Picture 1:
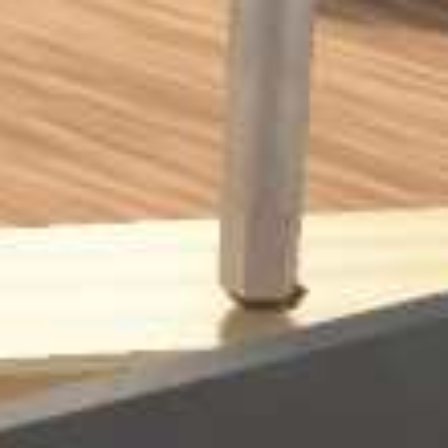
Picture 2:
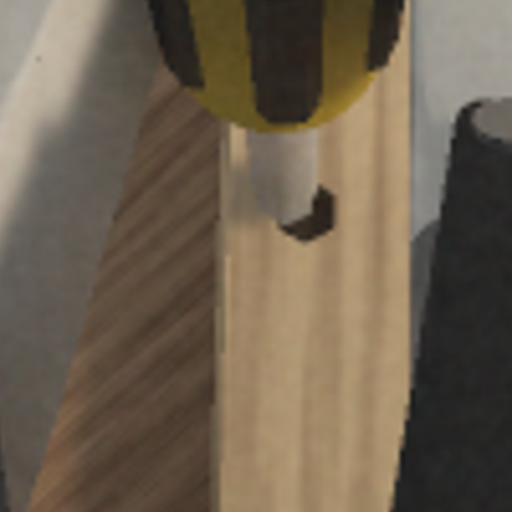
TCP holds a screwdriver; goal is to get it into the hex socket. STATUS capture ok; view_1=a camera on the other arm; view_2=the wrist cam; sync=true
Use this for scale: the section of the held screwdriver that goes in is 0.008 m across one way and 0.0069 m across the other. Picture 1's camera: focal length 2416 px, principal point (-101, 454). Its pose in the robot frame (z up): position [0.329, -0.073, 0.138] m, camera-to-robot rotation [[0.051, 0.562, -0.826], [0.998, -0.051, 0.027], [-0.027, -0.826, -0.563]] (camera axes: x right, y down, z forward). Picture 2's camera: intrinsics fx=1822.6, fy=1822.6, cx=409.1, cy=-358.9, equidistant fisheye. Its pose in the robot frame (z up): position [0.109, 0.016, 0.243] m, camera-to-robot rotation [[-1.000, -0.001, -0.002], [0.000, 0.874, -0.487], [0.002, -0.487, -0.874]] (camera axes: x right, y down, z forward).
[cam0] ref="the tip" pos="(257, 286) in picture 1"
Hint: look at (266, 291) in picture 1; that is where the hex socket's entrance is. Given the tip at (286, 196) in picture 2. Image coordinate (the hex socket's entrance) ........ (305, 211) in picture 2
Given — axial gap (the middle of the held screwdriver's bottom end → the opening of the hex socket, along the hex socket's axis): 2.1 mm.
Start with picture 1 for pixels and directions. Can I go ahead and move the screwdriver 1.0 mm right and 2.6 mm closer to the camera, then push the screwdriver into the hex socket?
Not yet. That move goes the wrong way. Swing the screwdriver's top 3° closer to the camera, pivoting on its tip. Shift the screwdriver 1.0 mm right and 2.6 mm farther from the camera. Then guide it straight in.
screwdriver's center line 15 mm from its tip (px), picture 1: (264, 146)
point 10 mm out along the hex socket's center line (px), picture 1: (272, 203)
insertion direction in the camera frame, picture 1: [0.03, 0.83, 0.56]
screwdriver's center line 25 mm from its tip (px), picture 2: (283, 152)
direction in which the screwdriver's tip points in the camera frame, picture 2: [-0.05, 0.48, 0.87]
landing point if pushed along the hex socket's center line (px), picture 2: (287, 199)
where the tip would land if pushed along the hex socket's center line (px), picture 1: (255, 304)
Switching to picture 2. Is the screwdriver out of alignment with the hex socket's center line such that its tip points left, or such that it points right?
left
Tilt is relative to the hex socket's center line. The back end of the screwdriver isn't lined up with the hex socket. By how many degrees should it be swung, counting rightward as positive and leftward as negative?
-3°
